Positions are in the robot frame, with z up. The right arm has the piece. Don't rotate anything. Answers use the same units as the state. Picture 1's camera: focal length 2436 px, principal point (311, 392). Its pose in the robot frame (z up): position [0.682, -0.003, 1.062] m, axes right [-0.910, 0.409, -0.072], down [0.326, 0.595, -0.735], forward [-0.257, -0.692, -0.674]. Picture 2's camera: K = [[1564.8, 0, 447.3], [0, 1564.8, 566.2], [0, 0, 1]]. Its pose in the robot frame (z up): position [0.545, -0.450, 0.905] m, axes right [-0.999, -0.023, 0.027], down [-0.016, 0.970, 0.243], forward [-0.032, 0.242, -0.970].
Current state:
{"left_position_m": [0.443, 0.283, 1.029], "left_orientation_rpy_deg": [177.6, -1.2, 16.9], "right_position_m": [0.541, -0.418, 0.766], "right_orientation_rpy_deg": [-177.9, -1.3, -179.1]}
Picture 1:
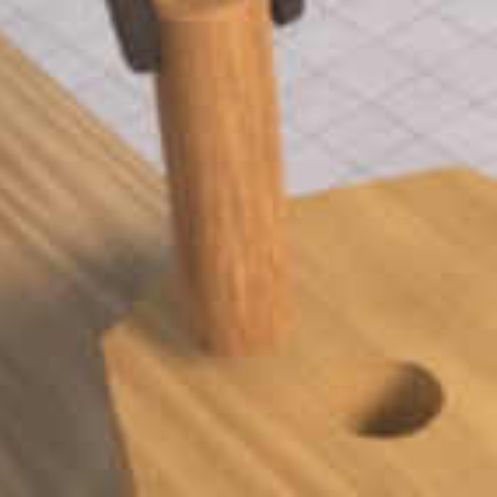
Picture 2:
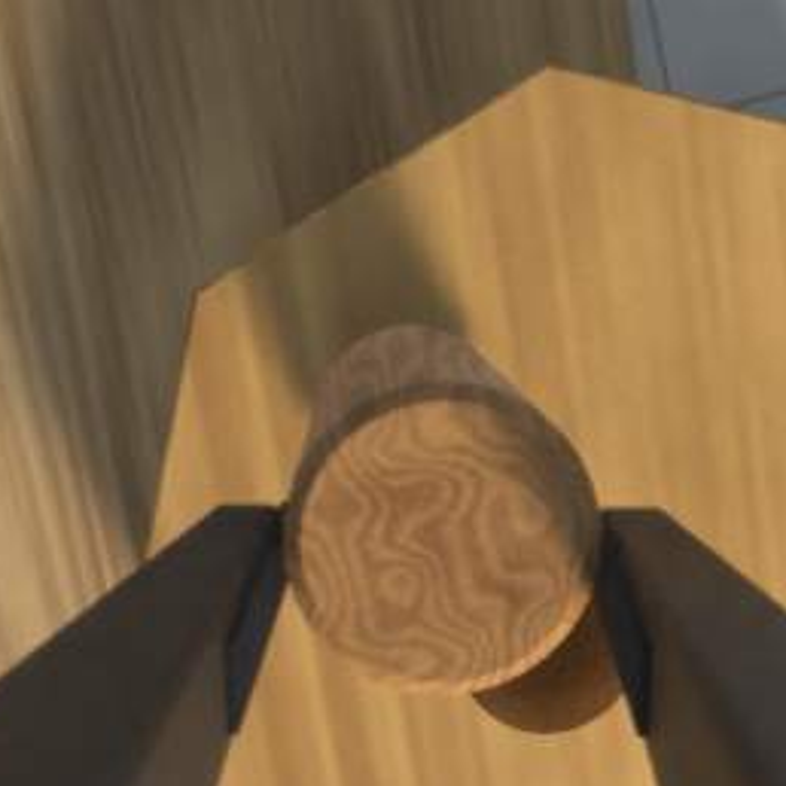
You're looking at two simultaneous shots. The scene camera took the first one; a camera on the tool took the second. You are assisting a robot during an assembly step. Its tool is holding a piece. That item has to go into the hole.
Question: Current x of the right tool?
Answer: 0.541 m

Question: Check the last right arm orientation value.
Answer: [-177.9, -1.3, -179.1]

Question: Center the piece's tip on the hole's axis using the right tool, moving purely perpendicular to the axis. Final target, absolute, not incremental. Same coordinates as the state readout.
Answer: [0.520, -0.383, 0.766]
